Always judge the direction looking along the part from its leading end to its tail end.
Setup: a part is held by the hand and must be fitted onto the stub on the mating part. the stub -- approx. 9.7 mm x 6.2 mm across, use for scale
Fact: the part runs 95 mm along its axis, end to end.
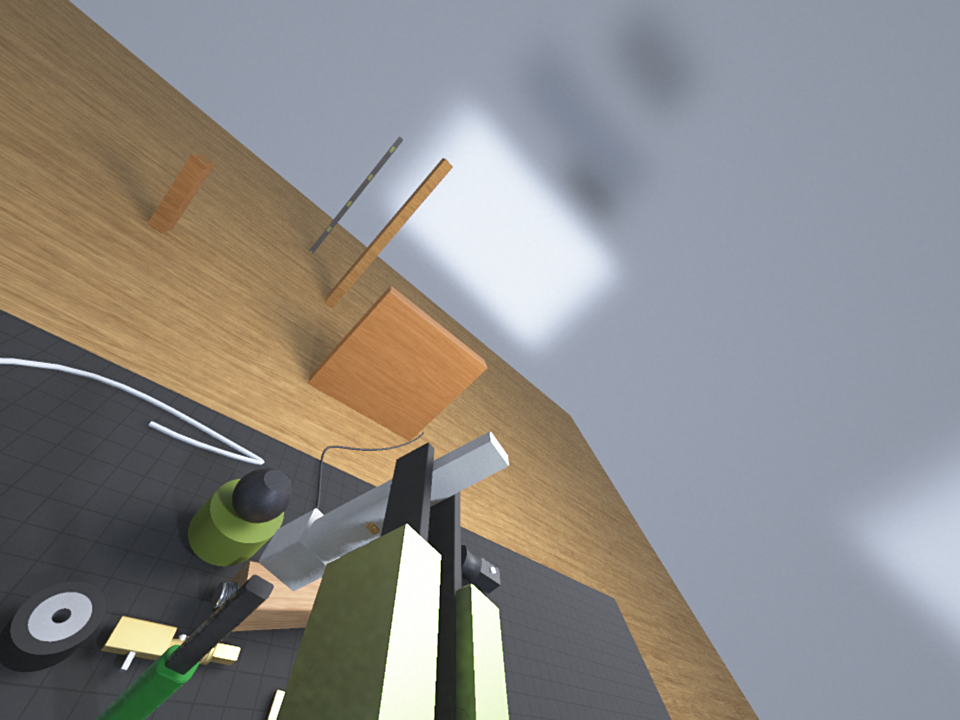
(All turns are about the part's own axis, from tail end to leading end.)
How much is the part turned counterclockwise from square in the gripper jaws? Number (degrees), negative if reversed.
5
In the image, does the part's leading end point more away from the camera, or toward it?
away
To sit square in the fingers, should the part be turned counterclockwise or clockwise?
clockwise
